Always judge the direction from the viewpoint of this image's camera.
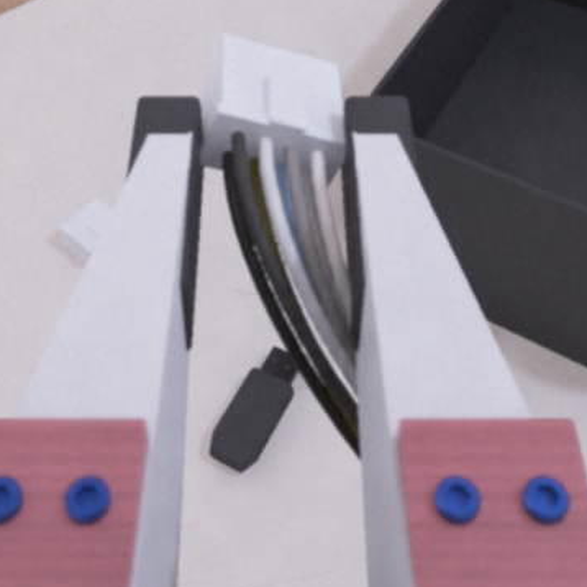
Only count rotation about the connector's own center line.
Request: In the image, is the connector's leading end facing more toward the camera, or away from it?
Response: Away
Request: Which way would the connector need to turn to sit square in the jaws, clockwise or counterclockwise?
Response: Counterclockwise
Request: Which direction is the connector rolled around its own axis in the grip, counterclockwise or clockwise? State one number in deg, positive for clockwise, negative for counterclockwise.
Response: +20.6
